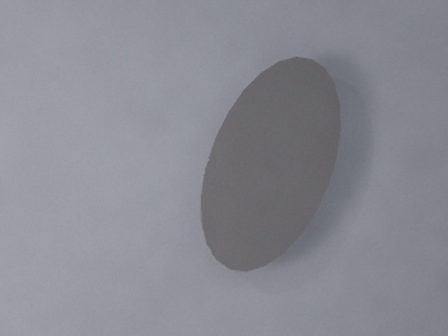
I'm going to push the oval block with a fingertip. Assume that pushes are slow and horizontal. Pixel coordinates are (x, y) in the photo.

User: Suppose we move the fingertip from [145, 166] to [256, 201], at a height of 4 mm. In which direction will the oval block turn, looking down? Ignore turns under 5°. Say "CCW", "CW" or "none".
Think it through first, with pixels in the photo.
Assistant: In the photo, it goes mostly right.
The center of mass is at [269, 163].
The push's line passes below the center of mass.
Pushing right, below the center of mass, turns it counterclockwise.
Answer: CCW
